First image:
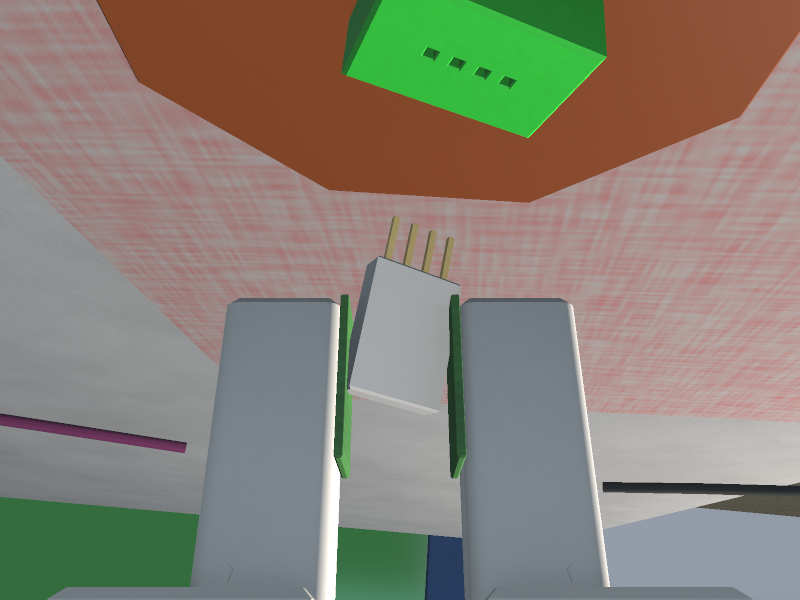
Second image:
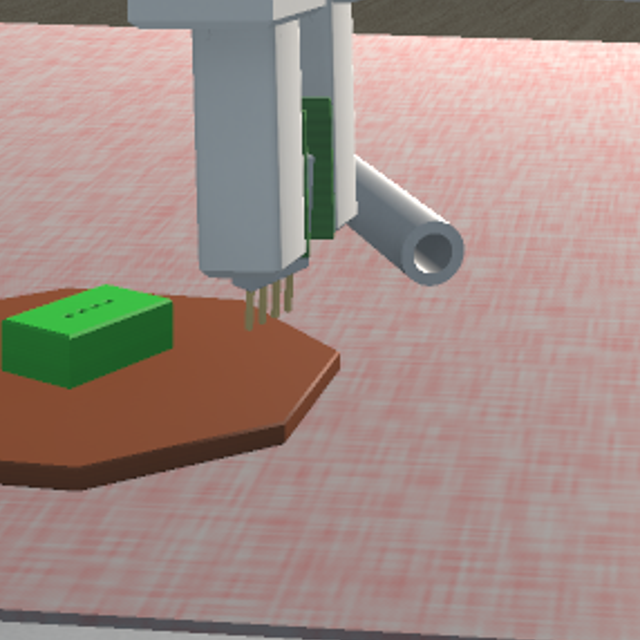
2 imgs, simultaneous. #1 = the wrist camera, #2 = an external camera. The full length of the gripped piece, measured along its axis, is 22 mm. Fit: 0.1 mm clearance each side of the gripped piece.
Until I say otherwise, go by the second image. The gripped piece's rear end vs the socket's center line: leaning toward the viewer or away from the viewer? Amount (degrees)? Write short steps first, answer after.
If it were straight, the gripped piece would be seen about 72° from end-on
It's seen about 64° from end-on
Its rear end leans 72 - 64 = 8° toward the viewer, so its tip points away from the viewer
=> toward, 8°
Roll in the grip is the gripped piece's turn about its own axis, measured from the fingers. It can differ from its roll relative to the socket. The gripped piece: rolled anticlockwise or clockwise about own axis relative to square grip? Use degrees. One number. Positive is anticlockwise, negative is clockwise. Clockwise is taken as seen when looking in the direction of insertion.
-25
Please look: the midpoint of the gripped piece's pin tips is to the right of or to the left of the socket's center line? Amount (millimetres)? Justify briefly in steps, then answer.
Tip at (268,320), socket at (88,308)
Gap along the axis ≈ 1.3 mm
Pushed straight in, it lands at (268,329)
Its miss has a component of 180.2 px to the right
Scale that way ≈ 7.61 px/mm
Offset = 180.2 / 7.61 = 23.7 mm
=> right, 23.7 mm
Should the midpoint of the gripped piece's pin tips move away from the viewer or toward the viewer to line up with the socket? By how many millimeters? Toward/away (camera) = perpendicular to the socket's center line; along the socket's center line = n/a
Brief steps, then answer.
The second image: tip at (268,320), socket at (88,308)
The first image: tip at (424,228), socket at (469,68)
Let g be the gap along the axis, d the offset away from the second image's camera, and s the offset to the right in the second image
s ≈ 23.7 mm
In the second image it looks -2.5 mm out along the axis: 0.95 g + 0.3 d - 0.01 s = -2.5
In the first image it looks -4.7 mm across the axis (right is positive): 0.96 d + 0.27 s = -4.7
Solving: g = 1.3 mm, d = -11.6 mm
=> away, 11.6 mm
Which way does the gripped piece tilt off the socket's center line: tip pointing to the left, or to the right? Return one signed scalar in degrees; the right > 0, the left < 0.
-2
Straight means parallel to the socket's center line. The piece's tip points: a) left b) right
a
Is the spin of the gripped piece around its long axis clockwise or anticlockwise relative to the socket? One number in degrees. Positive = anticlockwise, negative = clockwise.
-3
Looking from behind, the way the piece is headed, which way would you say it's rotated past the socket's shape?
Clockwise.
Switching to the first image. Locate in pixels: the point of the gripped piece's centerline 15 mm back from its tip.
(400,342)
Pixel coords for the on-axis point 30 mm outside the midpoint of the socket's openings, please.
(454,396)
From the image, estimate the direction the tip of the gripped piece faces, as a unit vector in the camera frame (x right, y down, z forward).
[0.19, -0.92, 0.33]
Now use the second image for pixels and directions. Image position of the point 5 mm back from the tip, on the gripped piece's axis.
(270,285)
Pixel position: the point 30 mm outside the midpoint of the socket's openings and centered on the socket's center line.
(84,90)
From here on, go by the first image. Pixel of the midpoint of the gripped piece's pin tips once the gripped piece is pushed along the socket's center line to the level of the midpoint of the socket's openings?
(424,219)
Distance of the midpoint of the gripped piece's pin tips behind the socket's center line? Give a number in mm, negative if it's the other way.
26.1
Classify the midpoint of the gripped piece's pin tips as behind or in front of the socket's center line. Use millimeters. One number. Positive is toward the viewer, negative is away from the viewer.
-26.1
